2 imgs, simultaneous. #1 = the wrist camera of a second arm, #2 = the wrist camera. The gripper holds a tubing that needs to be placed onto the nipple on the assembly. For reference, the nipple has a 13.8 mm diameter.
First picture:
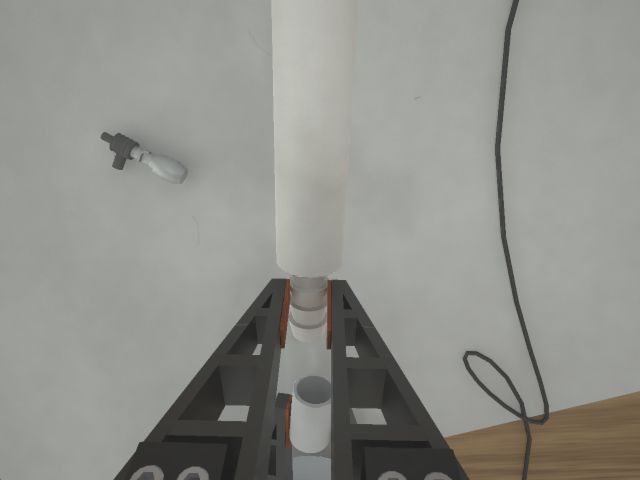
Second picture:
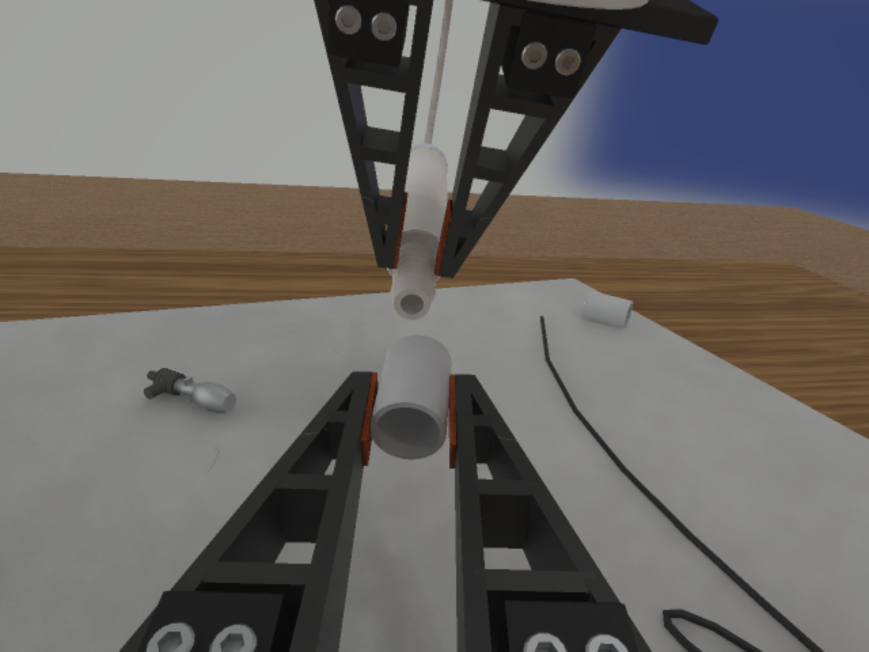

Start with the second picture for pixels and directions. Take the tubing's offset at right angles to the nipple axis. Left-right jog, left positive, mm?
3.1 mm
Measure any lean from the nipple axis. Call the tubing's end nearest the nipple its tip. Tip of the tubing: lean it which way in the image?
Left
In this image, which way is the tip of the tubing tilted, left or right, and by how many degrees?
Right, 3 degrees
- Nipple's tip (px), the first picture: (308, 332)
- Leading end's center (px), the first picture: (314, 389)
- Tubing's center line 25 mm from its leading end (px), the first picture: (309, 433)
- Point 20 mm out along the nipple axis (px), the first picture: (307, 374)
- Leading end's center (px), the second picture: (418, 361)
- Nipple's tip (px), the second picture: (412, 304)
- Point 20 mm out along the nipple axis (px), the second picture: (408, 342)
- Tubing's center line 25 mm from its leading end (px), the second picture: (408, 429)
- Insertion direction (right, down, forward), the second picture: [0.01, -0.55, 0.84]
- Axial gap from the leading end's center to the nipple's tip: 27.6 mm
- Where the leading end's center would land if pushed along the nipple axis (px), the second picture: (422, 306)
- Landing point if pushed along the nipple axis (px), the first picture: (316, 332)
